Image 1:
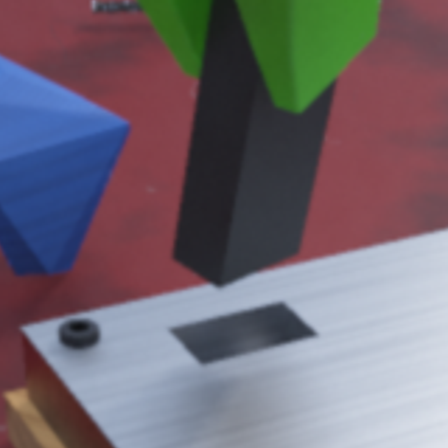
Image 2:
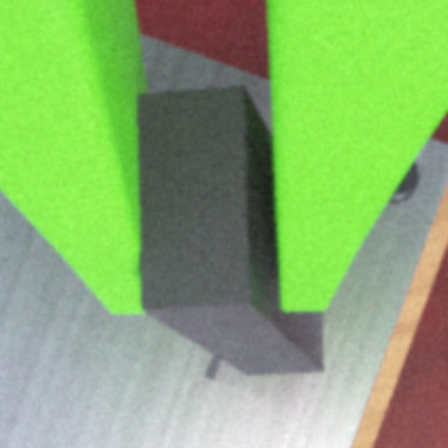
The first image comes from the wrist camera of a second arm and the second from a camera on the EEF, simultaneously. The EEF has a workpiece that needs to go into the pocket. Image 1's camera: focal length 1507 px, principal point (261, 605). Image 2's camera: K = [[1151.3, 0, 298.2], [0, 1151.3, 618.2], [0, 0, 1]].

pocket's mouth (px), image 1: (243, 332)
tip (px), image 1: (236, 257)
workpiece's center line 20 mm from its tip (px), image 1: (265, 100)
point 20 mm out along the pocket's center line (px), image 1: (246, 179)
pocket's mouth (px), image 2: (271, 320)
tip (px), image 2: (284, 300)
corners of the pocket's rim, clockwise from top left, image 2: (255, 234), (339, 264), (287, 407), (204, 376)
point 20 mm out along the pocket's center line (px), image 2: (262, 268)
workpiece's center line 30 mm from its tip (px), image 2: (215, 225)
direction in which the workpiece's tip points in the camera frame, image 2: [0.16, -0.08, 0.98]
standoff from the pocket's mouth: 9.5 mm
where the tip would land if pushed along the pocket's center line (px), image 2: (286, 322)
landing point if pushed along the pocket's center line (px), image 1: (235, 326)
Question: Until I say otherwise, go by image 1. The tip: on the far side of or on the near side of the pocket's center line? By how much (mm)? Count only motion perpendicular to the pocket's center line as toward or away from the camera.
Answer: far side, 1.3 mm
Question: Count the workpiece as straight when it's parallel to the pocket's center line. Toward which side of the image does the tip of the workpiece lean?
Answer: Left
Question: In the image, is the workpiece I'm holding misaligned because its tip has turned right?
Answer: No
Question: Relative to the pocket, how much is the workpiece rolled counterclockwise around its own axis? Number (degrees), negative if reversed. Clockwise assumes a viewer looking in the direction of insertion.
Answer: 21
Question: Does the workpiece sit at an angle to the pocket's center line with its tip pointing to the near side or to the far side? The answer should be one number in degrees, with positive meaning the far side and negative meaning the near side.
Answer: 3
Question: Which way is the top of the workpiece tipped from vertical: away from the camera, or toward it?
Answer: toward
